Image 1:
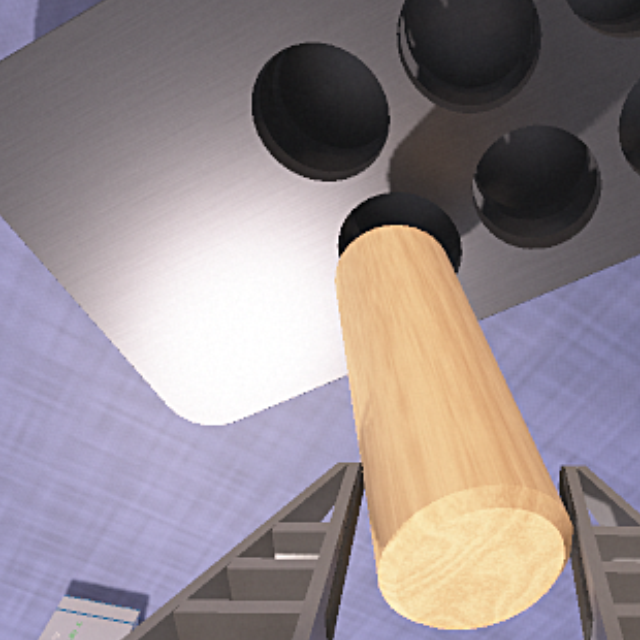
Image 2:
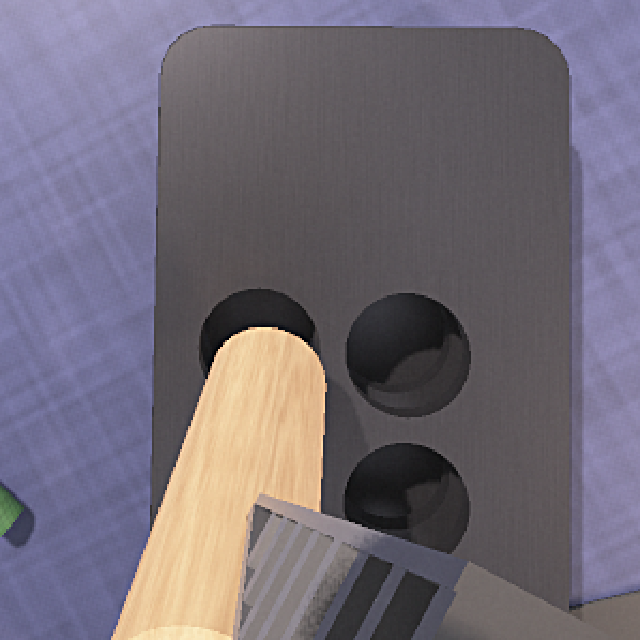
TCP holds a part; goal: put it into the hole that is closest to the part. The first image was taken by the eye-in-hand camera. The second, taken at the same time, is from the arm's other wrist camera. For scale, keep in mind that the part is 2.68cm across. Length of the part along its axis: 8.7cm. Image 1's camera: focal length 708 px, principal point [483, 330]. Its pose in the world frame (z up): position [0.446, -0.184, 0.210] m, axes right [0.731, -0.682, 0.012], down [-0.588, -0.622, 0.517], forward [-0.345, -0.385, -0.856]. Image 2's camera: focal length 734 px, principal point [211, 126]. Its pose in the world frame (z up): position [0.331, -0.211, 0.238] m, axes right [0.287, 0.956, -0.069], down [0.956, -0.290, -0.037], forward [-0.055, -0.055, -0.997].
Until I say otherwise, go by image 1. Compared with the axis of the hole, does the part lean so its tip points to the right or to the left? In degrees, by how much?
Left, 12.9°

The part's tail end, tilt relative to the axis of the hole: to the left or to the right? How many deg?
Right, 12.9°

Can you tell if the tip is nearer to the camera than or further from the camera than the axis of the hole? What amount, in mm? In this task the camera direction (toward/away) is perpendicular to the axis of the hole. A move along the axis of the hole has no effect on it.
Nearer, 2.6 mm
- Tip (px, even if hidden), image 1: [392, 275]
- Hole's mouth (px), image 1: [400, 251]
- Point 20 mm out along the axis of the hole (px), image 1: [392, 287]
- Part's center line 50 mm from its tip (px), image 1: [431, 403]
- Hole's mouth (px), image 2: [259, 349]
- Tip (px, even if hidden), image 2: [268, 377]
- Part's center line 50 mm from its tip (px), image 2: [238, 524]
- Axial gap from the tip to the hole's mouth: 19.2 mm
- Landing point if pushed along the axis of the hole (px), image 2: [268, 354]
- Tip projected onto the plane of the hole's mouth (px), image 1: [400, 241]
